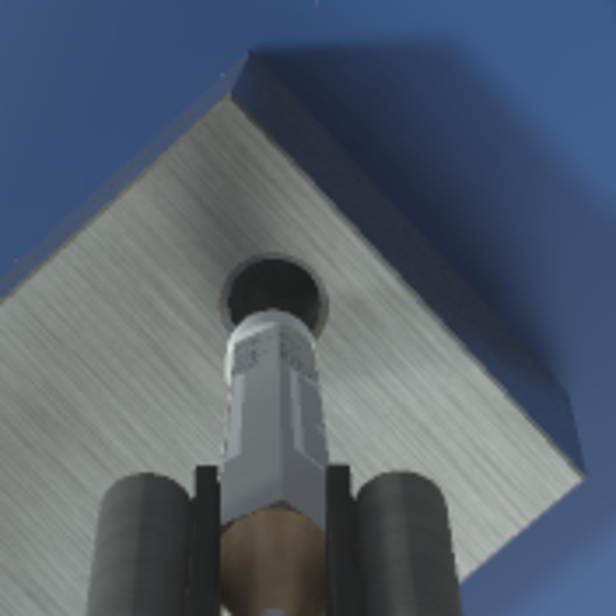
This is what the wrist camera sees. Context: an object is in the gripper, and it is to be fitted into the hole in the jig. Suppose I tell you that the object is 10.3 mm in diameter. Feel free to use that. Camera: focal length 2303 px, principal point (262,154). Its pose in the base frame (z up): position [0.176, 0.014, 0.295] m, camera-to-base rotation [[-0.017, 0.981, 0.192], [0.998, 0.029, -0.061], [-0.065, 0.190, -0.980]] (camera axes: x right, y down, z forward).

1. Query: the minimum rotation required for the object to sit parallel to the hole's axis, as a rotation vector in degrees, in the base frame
[3, 7, 0]
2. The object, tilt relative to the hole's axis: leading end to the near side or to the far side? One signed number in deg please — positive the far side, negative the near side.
+8.0
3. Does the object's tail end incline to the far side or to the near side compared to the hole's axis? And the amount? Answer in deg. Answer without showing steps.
8.0° to the near side
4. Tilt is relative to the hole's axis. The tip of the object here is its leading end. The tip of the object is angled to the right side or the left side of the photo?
It is angled to the left side.
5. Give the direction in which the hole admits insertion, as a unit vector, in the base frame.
[0.00, 0.00, -1.00]
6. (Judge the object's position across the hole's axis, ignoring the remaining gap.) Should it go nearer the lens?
Yes
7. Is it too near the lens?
No
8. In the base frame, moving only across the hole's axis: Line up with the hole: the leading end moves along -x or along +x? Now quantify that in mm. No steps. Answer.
4.7 mm -x
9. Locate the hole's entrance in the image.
(274,305)
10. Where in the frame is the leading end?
(271,353)
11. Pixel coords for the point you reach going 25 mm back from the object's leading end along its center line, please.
(272,389)
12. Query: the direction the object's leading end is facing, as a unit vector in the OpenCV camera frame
[0.00, -0.06, 1.00]
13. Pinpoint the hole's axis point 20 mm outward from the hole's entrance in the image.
(262,353)
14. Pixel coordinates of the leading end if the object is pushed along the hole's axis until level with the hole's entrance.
(273,344)
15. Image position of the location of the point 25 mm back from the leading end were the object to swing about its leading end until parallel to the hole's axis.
(257,418)
